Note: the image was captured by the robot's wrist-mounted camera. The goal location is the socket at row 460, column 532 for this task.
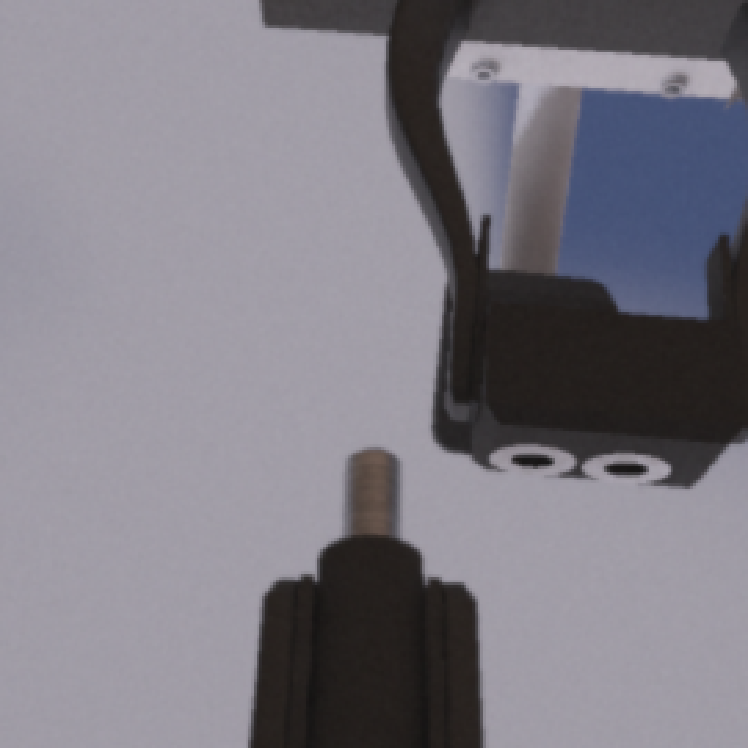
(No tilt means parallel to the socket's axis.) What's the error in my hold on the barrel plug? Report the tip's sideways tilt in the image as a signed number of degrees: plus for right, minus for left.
-5°

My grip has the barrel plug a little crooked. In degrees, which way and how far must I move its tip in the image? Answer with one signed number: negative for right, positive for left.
-5°

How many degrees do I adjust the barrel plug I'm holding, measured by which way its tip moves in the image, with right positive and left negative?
5°

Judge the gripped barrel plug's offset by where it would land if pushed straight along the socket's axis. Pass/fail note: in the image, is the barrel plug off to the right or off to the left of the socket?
Off to the left

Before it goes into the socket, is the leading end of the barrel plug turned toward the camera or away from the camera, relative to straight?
away

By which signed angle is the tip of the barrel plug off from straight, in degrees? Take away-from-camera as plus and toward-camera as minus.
+14°

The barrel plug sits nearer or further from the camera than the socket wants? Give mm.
Nearer, 38.2 mm.
